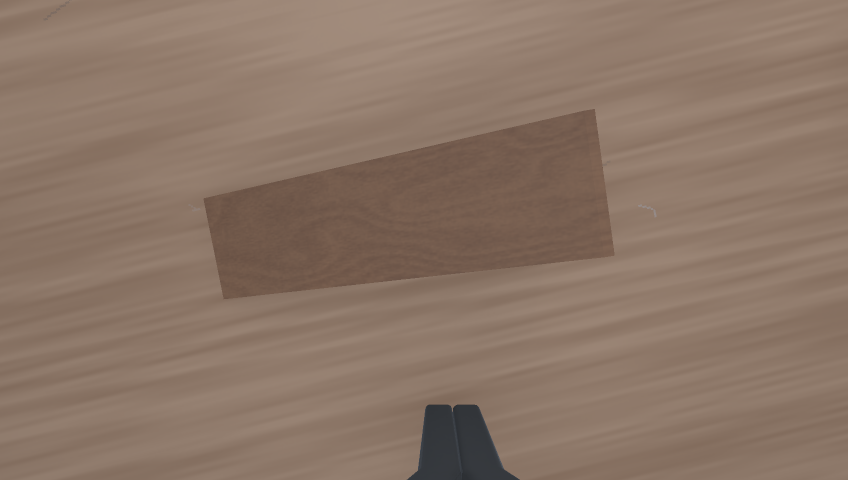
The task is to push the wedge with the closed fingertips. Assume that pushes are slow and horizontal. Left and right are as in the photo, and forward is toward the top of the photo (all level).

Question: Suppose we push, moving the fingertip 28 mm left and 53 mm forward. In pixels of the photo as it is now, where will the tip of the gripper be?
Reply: [341, 232]

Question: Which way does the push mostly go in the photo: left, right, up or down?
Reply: up

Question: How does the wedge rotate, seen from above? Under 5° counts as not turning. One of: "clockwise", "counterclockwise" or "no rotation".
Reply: clockwise
